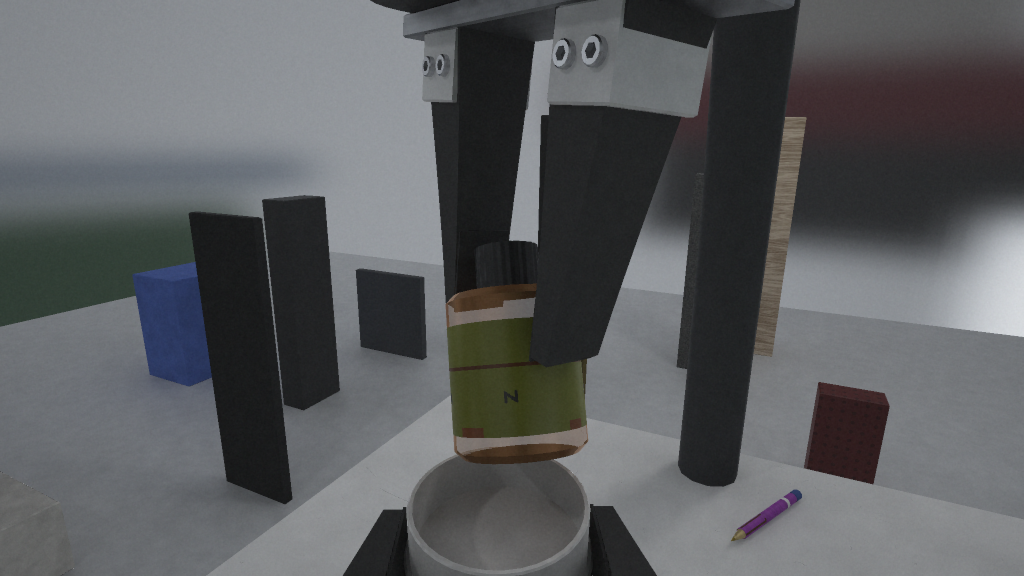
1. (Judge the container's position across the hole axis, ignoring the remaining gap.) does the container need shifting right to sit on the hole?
no
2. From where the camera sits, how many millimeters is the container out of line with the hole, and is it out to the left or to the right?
5.6 mm, to the right
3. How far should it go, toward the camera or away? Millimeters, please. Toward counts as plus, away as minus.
+6.4 mm
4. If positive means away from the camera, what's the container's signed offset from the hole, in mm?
+6.4 mm
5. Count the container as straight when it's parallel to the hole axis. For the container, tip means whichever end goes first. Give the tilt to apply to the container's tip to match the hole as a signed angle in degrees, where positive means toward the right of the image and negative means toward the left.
-5°
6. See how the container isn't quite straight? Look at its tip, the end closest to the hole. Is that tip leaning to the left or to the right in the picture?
Right
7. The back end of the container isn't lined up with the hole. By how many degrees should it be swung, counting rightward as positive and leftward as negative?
+5°
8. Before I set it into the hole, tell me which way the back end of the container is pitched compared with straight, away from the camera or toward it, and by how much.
Away from the camera by 28°
